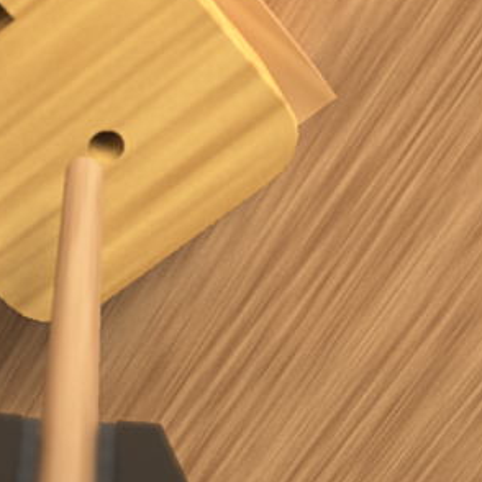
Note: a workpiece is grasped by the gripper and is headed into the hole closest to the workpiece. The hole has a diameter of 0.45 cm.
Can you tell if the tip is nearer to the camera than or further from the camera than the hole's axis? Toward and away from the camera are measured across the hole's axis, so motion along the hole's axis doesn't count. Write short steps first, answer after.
Tip at (84,174), hole at (106,146)
Gap along the axis ≈ 9.8 mm
Pushed straight in, it lands at (76,132)
Its miss has a component of 20.0 px nearer to the camera
Scale that way ≈ 7.33 px/mm
Offset = 20.0 / 7.33 = 2.7 mm
Final answer: nearer
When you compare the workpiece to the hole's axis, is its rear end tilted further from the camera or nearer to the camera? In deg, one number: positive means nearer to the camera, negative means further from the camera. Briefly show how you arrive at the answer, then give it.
If it were straight, the workpiece would be seen about 31° from end-on
It's seen about 29° from end-on
Its rear end leans 31 - 29 = 2° nearer to the camera, so its tip points further from the camera
Final answer: 2
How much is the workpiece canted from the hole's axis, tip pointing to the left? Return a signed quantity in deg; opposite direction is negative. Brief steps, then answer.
Tip at (84,174)
30 mm back along its center line: (73,350)
If it were straight, that would be at (116,359)
The difference has a component of 40.4 px to the left
At about 12.1 px/mm, that's 40.4 / 12.1 = 3.3 mm
Its rear end leans asin(3.3 / 30) = 6° that way, so its tip points to the right
Final answer: -6
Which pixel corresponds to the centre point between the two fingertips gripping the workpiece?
(67,440)
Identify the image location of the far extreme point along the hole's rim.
(109,162)
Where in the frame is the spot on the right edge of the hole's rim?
(124,142)
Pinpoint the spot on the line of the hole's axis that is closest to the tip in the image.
(116,189)
